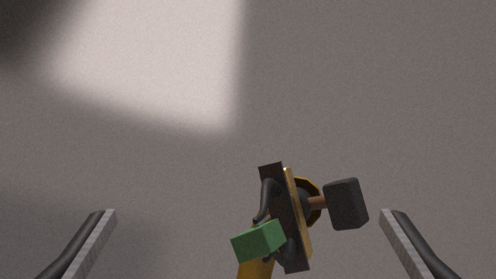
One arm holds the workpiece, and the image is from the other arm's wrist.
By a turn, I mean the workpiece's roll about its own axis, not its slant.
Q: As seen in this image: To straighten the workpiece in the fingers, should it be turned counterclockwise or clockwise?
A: Clockwise
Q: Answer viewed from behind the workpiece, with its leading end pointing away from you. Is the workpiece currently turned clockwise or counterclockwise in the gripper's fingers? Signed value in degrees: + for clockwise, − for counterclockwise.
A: 9
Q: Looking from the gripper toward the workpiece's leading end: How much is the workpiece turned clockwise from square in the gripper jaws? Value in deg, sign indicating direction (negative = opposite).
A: 9
